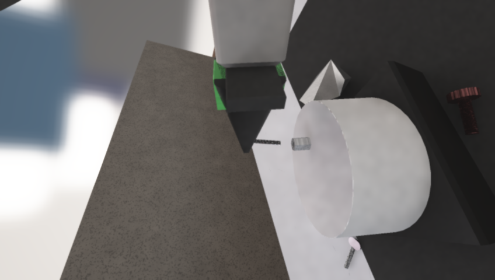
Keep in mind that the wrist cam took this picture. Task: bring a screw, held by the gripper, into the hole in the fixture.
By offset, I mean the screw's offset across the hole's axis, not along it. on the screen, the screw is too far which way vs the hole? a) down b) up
b
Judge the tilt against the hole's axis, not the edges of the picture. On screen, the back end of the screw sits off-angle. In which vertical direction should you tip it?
Down
